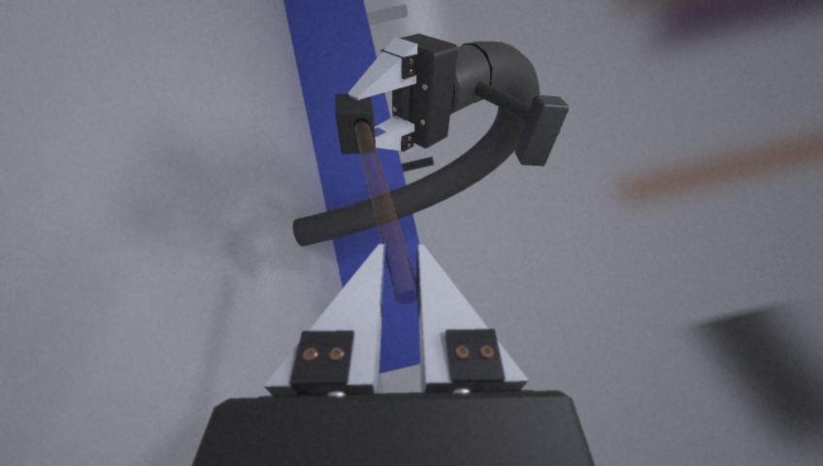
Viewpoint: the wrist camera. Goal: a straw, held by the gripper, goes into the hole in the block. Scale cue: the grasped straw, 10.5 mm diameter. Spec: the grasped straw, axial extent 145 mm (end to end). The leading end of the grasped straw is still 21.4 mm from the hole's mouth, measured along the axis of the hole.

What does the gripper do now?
Swing the straw's back end 4° left, pivoting on its tip. Shift the straw 8.8 mm to the far side. Then slide it straight in.
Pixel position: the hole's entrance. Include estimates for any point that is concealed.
(361, 125)
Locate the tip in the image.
(362, 128)
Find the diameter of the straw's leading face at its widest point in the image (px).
15 px
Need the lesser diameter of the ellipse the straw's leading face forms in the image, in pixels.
13 px
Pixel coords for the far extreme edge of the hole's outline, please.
(362, 133)
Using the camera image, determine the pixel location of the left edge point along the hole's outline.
(352, 126)
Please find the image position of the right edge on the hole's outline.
(369, 125)
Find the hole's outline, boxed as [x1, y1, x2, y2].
[352, 117, 370, 133]
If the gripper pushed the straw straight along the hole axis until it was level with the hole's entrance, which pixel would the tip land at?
(360, 115)
